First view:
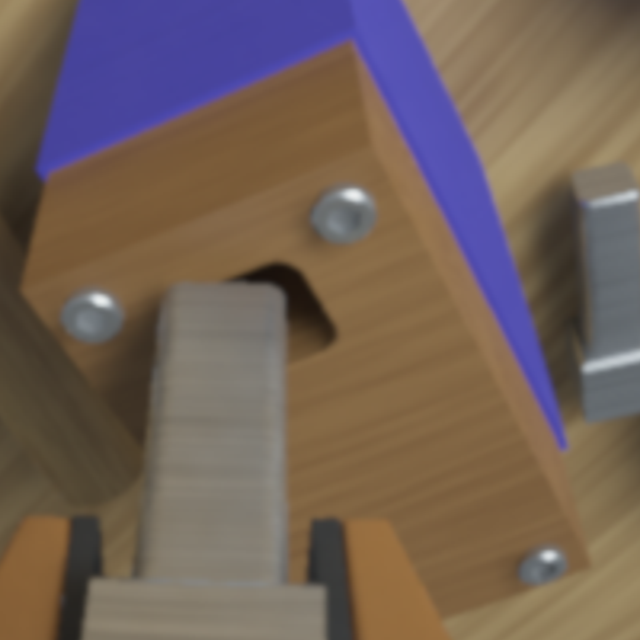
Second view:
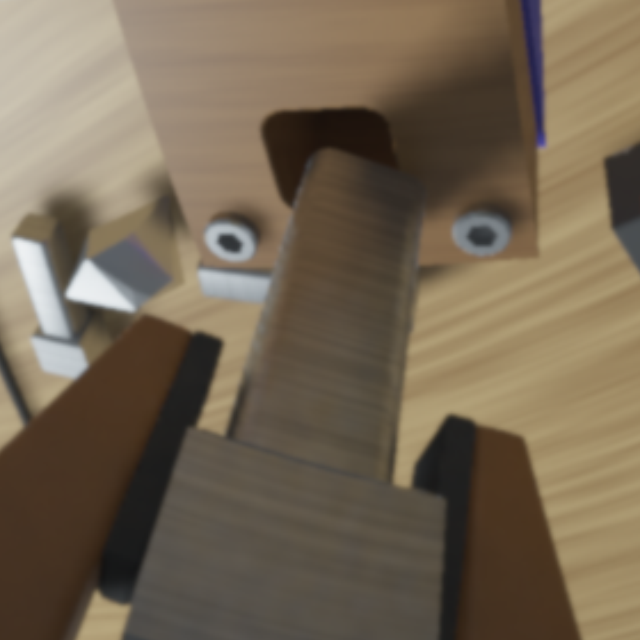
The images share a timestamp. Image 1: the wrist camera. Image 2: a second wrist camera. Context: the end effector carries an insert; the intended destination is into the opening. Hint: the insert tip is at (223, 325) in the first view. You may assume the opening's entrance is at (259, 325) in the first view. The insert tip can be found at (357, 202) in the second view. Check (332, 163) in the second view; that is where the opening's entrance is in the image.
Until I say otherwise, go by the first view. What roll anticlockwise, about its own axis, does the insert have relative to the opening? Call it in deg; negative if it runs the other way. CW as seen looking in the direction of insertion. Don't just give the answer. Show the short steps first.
Across its tip, its midline runs from (169, 323) to (277, 326)
Matched to the opening, that would run from (176, 342) to (271, 307)
So it's rolled about 28° clockwise
Final answer: -28
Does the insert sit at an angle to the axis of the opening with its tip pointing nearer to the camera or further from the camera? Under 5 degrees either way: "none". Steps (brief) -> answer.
Tip at (223, 325)
30 mm back along its center line: (211, 556)
If it were straight, that would be at (219, 550)
The difference has a component of 6.7 px further from the camera
At about 7.45 px/mm, that's 6.7 / 7.45 = 0.9 mm
Its rear end leans asin(0.9 / 30) = 2° that way, so its tip points nearer to the camera
Final answer: none
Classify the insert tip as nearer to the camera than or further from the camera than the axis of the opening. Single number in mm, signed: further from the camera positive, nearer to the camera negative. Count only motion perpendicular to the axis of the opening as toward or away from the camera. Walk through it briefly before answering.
The first view: tip at (223, 325), opening at (259, 325)
The second view: tip at (357, 202), opening at (332, 163)
Let g be the gap along the axis, d the offset away from the first view's camera, and s the offset to the right in the first view
s ≈ -3.7 mm
In the first view it looks -0.1 mm out along the axis: 0.64 g + 0.77 d + 0.02 s = -0.1
In the second view it looks 3.2 mm out along the axis: 0.62 g - 0.78 d - 0.01 s = 3.2
Solving: g = 2.5 mm, d = -2.1 mm
Final answer: -2.1
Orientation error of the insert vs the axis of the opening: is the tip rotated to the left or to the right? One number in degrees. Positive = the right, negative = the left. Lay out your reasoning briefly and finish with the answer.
Tip at (223, 325)
30 mm back along its center line: (211, 556)
If it were straight, that would be at (219, 550)
The difference has a component of 8.4 px to the left
At about 12.04 px/mm, that's 8.4 / 12.04 = 0.7 mm
Its rear end leans asin(0.7 / 30) = 1° that way, so its tip points to the right
Final answer: +1
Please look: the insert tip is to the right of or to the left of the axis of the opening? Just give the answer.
Left
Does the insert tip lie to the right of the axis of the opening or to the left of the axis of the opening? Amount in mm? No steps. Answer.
3.7 mm left
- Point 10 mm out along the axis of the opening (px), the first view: (261, 389)
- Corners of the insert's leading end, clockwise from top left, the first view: (168, 282), (279, 285), (275, 365), (170, 362)
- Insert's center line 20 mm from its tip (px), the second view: (327, 340)
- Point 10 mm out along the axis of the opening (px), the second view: (313, 223)
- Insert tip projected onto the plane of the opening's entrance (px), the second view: (361, 188)
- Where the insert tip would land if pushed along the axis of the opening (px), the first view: (223, 310)
